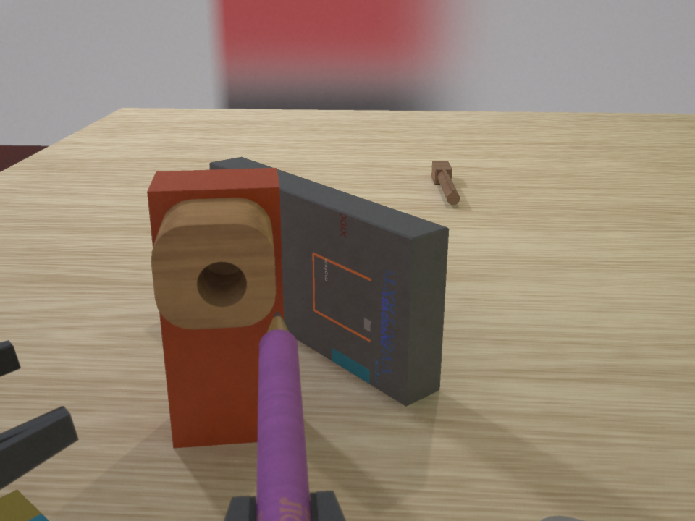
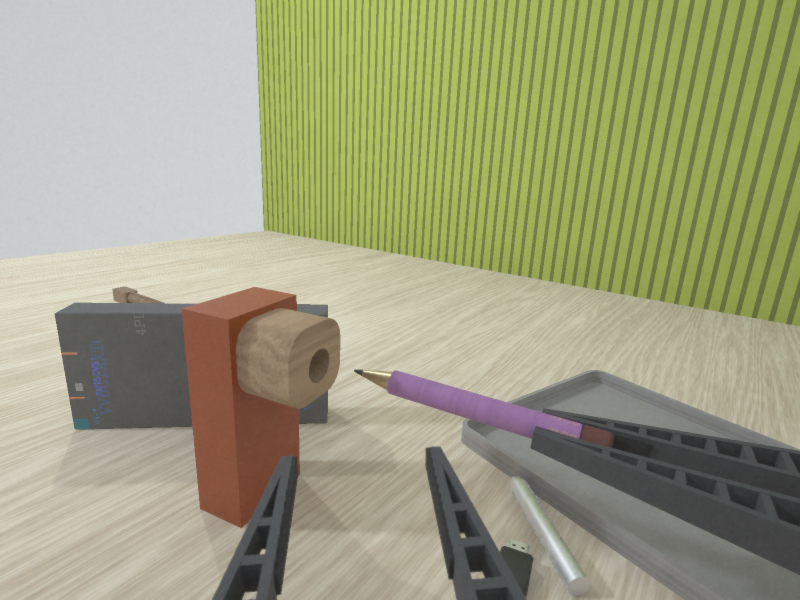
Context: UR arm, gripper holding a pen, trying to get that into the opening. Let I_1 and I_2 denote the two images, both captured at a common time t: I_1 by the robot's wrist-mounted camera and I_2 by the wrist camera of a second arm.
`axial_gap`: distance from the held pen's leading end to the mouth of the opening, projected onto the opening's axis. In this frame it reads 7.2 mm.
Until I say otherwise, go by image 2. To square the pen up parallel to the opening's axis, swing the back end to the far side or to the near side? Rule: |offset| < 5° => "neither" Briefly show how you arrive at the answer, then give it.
Leading end at (354, 370)
50 mm back along its center line: (464, 403)
If it were straight, that would be at (466, 399)
The difference has a component of 0.3 px to the near side
At about 0.62 px/mm, that's 0.3 / 0.62 = 0.5 mm
Its back end leans asin(0.5 / 50) = 1° that way, so its leading end points to the far side
=> neither

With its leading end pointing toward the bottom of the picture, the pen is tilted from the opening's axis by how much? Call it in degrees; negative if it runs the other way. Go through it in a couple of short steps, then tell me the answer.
Leading end at (354, 370)
50 mm back along its center line: (464, 403)
If it were straight, that would be at (466, 399)
The difference has a component of 4.7 px toward the bottom of the picture
At about 2.64 px/mm, that's 4.7 / 2.64 = 1.8 mm
Its back end leans asin(1.8 / 50) = 2° that way, so its leading end points toward the top of the picture
=> -2

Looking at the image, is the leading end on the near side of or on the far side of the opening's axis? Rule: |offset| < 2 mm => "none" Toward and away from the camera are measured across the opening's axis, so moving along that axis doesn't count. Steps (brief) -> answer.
Image 2: leading end at (354, 370), opening at (319, 365)
Image 1: leading end at (277, 313), opening at (222, 284)
Let g be the gap along the axis, d the offset away from image 2's camera, and s the offset downward in image 2
s ≈ -1.7 mm
In image 2 it looks 14.9 mm out along the axis: 0.85 g + 0.52 d = 14.9
In image 1 it looks 16.2 mm across the axis (right is positive): 0.93 d - 0.36 s = 16.2
Solving: g = 7.3 mm, d = 16.8 mm
=> Far side

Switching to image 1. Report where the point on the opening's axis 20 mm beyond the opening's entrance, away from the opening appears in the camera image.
(219, 315)

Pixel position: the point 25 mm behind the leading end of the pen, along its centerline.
(278, 358)

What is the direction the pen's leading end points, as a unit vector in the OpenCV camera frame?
[-0.10, -0.39, 0.92]

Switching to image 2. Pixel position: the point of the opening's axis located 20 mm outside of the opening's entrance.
(362, 377)

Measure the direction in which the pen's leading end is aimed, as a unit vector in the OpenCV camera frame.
[-0.89, -0.19, 0.42]

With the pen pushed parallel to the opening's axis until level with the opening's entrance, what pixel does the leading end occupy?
(340, 366)

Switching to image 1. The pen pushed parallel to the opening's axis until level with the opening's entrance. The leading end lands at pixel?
(276, 302)
